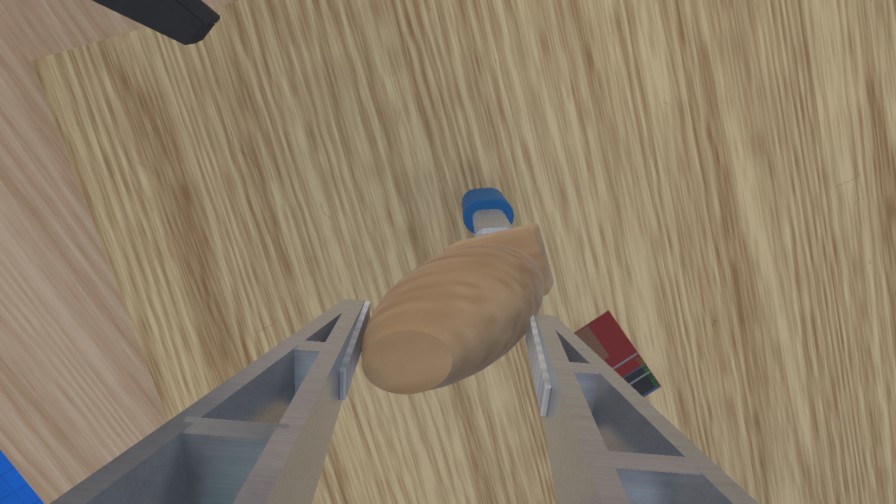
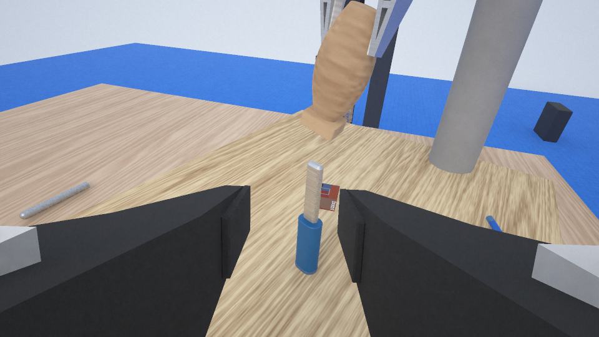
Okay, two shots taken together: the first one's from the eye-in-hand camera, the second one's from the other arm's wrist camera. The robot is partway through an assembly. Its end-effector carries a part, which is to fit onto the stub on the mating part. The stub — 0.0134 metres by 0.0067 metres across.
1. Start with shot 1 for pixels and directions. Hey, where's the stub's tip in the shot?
(496, 238)
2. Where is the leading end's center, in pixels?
(503, 263)
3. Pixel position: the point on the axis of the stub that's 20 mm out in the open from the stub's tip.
(500, 249)
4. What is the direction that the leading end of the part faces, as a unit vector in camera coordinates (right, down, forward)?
[0.30, -0.19, 0.94]
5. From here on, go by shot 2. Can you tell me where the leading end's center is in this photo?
(321, 127)
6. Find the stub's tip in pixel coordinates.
(315, 163)
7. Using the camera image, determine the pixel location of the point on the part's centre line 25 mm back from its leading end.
(333, 94)
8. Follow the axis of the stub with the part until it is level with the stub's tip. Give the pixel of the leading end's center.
(318, 162)
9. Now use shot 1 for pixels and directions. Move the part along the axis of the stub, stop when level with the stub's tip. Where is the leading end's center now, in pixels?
(497, 245)
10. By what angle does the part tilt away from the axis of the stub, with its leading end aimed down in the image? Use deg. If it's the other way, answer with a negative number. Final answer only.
-0.4
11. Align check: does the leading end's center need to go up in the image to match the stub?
Yes
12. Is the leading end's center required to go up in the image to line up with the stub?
Yes
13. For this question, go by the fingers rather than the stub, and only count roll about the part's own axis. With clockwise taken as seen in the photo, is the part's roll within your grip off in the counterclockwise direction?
Yes
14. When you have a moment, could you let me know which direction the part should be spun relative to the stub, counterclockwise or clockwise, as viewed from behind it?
Clockwise
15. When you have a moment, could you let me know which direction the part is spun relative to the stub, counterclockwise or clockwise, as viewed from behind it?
Counterclockwise
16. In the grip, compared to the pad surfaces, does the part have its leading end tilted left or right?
Right
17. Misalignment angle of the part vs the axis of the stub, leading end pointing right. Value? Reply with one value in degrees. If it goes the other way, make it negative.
16.3
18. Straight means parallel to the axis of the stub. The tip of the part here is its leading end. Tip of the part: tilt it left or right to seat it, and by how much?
Left by 16.3°
